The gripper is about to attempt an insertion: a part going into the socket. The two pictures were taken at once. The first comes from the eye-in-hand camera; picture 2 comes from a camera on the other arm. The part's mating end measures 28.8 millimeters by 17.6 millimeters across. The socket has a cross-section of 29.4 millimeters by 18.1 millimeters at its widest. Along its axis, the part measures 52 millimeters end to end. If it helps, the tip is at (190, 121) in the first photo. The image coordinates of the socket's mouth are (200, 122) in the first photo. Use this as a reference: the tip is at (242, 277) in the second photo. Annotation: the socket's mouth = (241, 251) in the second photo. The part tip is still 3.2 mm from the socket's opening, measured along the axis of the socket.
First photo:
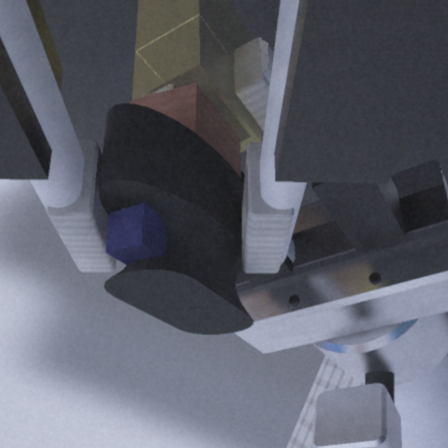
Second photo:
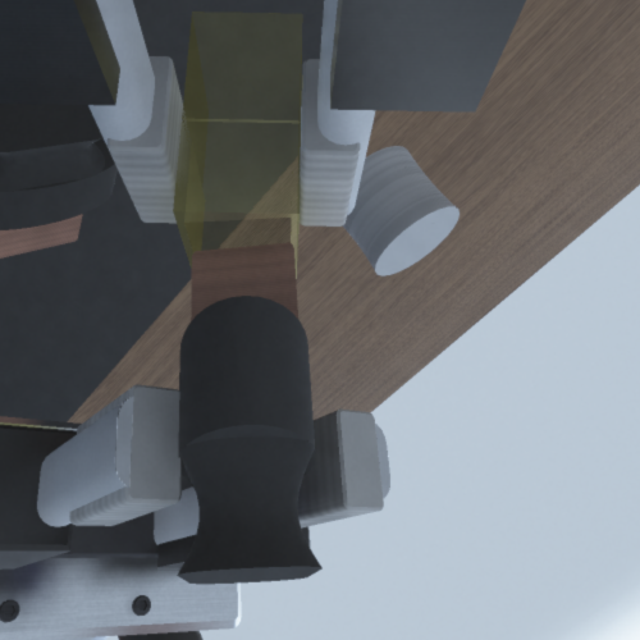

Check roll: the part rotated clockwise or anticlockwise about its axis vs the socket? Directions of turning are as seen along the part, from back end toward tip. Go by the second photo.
clockwise
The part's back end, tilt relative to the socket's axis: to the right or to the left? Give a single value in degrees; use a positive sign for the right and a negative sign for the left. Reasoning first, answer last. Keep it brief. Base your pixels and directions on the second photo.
Tip at (242, 277)
50 mm back along its center line: (249, 565)
If it were straight, that would be at (228, 566)
The difference has a component of 20.8 px to the right
At about 6.3 px/mm, that's 20.8 / 6.3 = 3.3 mm
Its back end leans asin(3.3 / 50) = 4° that way, so its tip points to the left
=> 4
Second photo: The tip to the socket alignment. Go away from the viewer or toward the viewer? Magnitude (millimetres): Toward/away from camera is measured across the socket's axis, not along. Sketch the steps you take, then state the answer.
The second photo: tip at (242, 277), socket at (241, 251)
The first photo: tip at (190, 121), socket at (200, 122)
Let g be the gap along the axis, d the offset away from the second photo's camera, and s the offset to the right in the second photo
s ≈ 0.4 mm
In the second photo it looks 4.8 mm out along the axis: 0.92 g + 0.4 d = 4.8
In the first photo it looks -0.4 mm out along the axis: 0.72 g - 0.61 d + 0.33 s = -0.4
Solving: g = 3.2 mm, d = 4.6 mm
=> 4.6 mm toward
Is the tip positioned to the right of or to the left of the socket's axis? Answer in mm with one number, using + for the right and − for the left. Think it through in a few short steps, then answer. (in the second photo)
Tip at (242, 277), socket at (241, 251)
Gap along the axis ≈ 3.2 mm
Pushed straight in, it lands at (243, 261)
Its miss has a component of 2.3 px to the right
Scale that way ≈ 5.32 px/mm
Offset = 2.3 / 5.32 = 0.4 mm
=> 0.4
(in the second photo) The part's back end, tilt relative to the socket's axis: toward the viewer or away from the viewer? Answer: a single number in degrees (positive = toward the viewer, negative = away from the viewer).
4
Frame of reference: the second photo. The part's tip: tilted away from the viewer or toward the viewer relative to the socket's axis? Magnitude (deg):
4° away
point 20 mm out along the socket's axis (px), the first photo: (201, 182)
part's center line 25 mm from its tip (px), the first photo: (188, 204)
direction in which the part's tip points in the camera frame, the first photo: [0.00, -0.93, 0.36]
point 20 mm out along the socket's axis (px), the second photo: (236, 357)
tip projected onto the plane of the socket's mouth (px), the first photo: (190, 111)
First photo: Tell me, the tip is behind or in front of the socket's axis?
in front
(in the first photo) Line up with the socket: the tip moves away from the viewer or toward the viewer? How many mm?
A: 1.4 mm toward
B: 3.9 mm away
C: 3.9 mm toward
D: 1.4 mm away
B
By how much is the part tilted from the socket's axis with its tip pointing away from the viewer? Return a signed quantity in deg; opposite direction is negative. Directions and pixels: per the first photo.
-5
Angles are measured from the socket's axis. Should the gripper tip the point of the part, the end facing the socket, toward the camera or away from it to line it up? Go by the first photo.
Away from it
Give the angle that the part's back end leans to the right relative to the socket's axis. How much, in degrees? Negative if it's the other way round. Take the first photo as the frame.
-1
